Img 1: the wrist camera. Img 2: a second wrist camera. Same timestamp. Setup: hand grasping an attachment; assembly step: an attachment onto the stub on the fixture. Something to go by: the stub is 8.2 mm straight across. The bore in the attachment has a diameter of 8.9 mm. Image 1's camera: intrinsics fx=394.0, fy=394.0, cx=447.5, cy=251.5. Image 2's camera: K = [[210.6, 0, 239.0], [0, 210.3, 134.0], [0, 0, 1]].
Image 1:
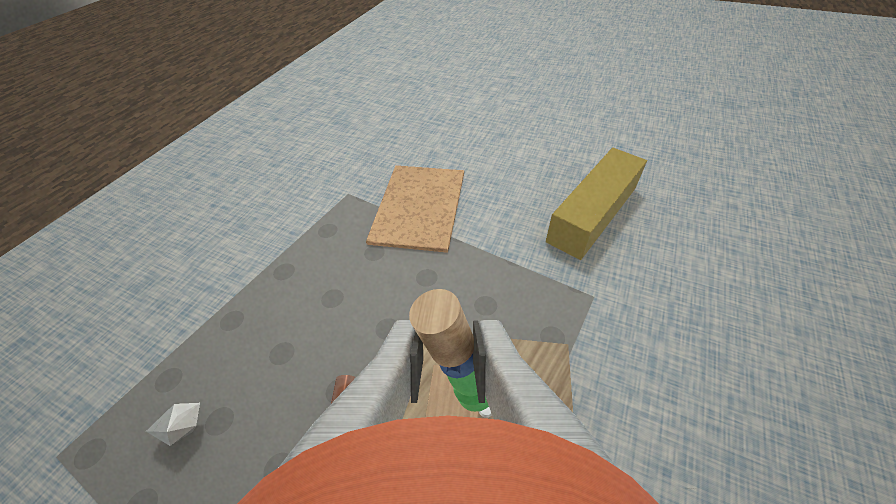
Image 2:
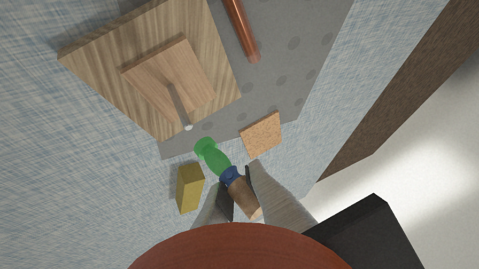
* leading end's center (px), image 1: (476, 392)
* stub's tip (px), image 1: (486, 408)
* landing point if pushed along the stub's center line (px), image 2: (193, 124)
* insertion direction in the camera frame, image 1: [0.03, 0.65, 0.76]
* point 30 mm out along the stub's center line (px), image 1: (489, 385)
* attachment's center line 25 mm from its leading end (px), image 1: (464, 368)
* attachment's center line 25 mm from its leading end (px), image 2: (220, 165)
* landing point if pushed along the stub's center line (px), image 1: (475, 410)
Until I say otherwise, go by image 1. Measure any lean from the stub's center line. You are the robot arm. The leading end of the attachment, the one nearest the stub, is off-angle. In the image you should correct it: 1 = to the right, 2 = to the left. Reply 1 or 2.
2
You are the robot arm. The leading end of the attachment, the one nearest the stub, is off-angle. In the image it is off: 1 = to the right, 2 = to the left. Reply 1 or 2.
1
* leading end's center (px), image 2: (203, 145)
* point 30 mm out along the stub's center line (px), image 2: (200, 154)
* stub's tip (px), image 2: (188, 127)
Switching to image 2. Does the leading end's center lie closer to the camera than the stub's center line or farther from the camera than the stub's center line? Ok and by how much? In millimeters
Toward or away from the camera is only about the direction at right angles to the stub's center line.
2.3 mm closer
